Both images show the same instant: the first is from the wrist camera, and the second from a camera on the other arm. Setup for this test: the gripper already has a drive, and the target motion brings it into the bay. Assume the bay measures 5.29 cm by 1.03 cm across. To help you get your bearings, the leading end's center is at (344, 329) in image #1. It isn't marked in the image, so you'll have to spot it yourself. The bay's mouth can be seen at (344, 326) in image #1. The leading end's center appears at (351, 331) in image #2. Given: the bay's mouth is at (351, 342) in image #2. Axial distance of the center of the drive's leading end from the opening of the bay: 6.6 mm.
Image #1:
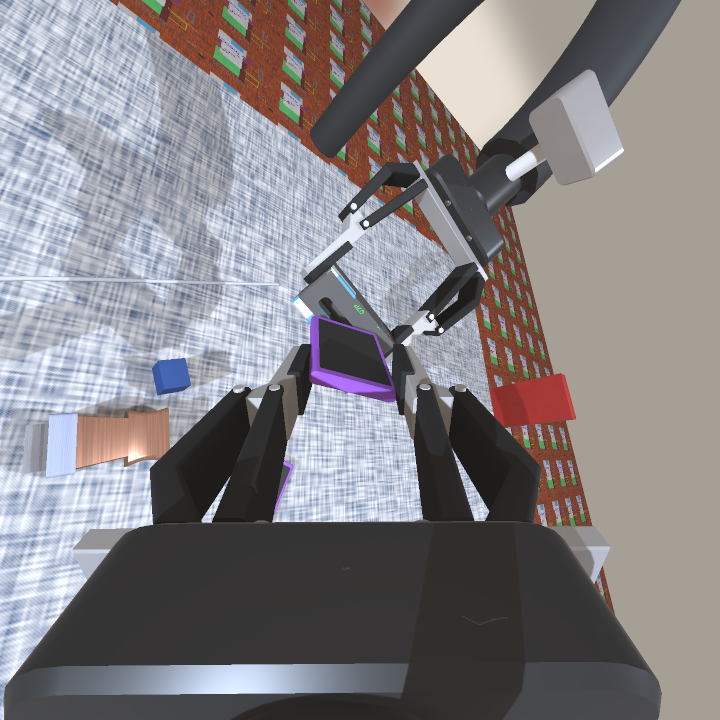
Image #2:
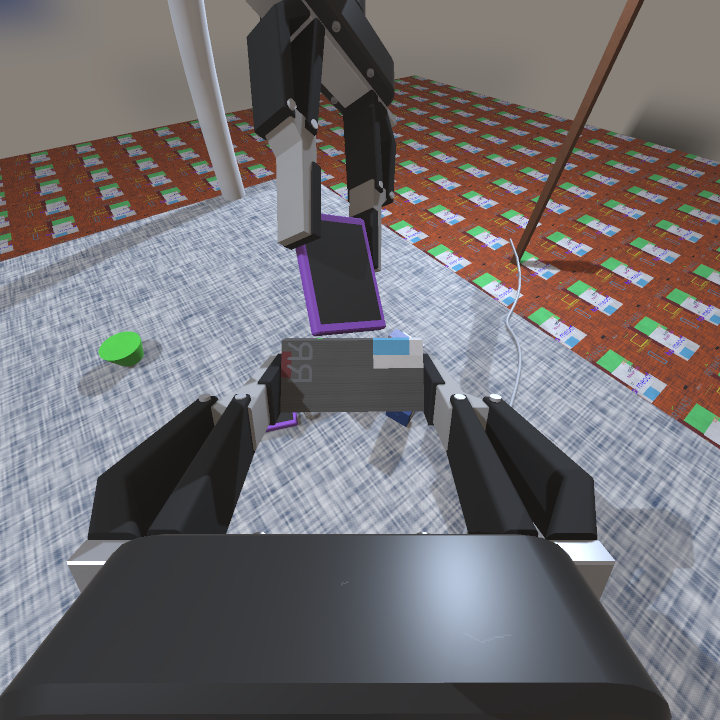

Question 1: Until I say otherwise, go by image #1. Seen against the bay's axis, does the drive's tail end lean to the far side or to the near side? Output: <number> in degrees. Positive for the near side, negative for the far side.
-7.5

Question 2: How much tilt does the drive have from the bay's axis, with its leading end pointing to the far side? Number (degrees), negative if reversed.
-7.5

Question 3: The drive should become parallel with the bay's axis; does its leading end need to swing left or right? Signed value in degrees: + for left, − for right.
-8.1

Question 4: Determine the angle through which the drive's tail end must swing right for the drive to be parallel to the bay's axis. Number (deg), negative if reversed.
-8.1

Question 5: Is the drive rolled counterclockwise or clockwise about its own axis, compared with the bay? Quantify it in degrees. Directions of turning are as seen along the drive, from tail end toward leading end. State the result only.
29.7 deg counterclockwise

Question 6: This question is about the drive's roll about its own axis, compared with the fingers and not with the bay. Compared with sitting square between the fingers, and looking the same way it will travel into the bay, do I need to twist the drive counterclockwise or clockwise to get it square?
counterclockwise
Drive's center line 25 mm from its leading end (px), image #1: (347, 345)
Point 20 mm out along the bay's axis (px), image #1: (343, 334)
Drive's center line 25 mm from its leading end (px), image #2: (343, 292)
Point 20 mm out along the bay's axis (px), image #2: (351, 310)
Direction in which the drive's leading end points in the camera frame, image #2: [0.20, 0.98, -0.08]
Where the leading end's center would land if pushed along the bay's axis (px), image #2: (351, 342)
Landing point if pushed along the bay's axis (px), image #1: (344, 326)
